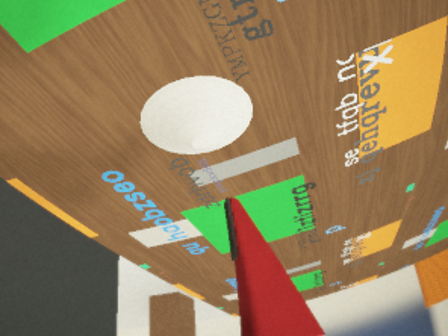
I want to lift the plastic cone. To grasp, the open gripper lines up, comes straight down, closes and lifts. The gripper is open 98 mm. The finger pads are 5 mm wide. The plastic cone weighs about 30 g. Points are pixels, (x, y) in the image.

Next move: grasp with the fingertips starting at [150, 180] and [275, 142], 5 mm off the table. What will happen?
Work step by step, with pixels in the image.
Way in: clear.
Between the pads: nothing. They close 13 mm to the side of it.
Answer: The fingers miss it, and close on air.
